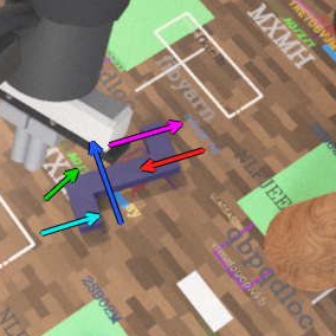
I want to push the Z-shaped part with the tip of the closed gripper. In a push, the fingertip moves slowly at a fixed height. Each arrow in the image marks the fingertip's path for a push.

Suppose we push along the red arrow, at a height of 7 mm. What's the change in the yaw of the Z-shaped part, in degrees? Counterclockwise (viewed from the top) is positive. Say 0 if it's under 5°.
0
